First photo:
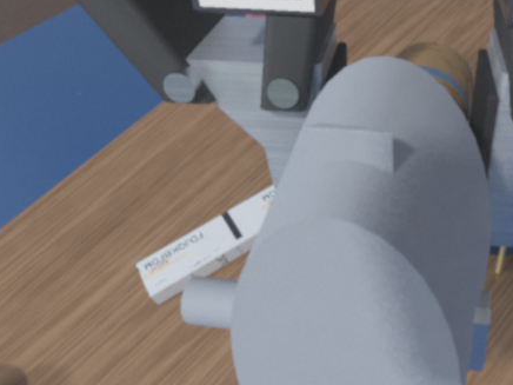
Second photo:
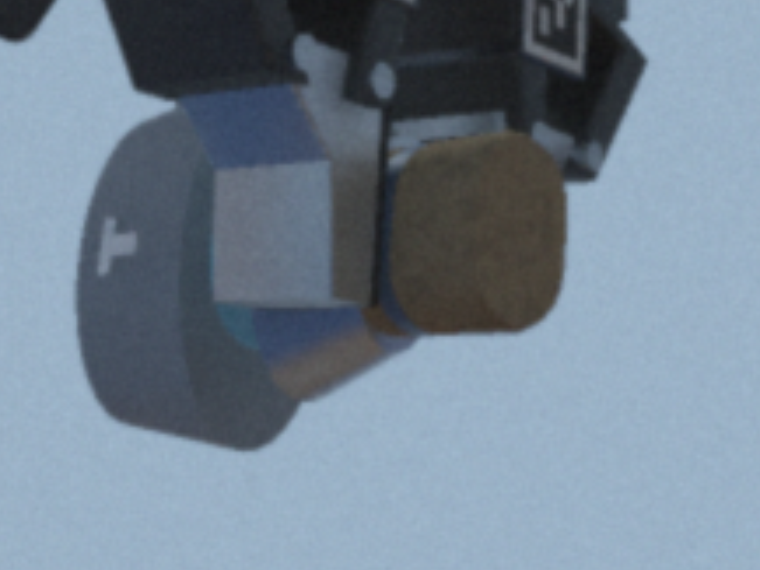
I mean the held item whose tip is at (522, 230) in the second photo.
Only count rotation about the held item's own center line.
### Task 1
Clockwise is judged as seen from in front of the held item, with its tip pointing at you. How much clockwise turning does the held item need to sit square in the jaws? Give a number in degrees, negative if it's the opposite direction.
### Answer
-3

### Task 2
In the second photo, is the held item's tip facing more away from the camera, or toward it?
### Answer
toward

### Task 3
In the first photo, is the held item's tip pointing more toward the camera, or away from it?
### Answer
away
